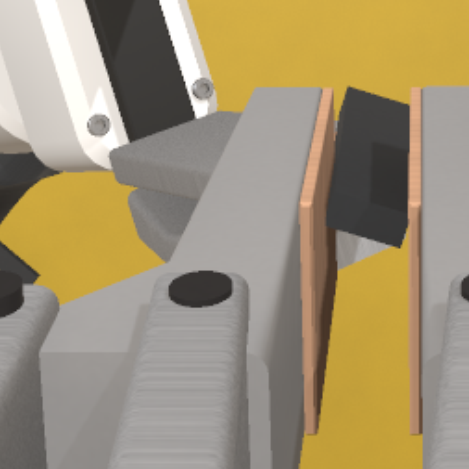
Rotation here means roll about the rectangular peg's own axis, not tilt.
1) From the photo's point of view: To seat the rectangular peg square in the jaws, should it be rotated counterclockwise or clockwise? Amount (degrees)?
18 deg counterclockwise
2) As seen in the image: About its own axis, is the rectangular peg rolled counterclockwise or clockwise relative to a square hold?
clockwise
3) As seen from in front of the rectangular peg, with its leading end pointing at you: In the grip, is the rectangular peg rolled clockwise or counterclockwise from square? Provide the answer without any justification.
counterclockwise
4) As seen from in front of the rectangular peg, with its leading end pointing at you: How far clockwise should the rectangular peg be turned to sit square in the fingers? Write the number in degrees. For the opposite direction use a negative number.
+18
